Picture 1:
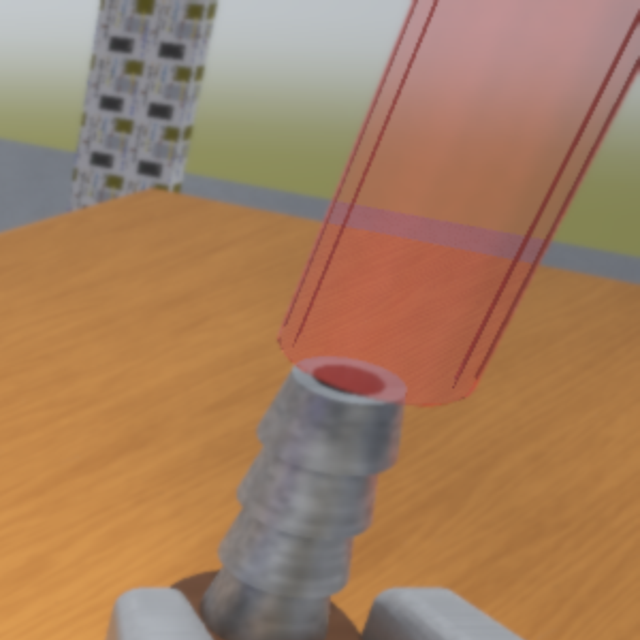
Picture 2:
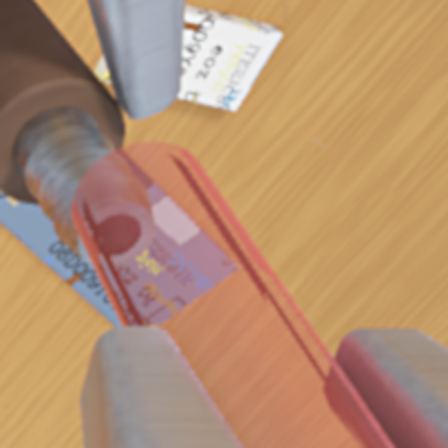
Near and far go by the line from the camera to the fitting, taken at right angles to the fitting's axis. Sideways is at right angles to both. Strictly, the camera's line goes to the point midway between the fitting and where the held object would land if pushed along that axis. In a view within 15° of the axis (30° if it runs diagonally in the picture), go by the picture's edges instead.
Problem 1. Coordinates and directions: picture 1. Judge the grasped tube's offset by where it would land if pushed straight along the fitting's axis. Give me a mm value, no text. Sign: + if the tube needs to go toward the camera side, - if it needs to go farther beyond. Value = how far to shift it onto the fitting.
-6.0
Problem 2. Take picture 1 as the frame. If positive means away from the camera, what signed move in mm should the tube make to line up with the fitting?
+6.0 mm
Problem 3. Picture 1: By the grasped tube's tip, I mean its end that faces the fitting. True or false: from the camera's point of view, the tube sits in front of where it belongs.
True
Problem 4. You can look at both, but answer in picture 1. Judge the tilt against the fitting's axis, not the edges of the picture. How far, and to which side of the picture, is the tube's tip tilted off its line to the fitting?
4° to the left
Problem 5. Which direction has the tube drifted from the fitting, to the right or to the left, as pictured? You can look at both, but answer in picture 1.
It has drifted to the right.
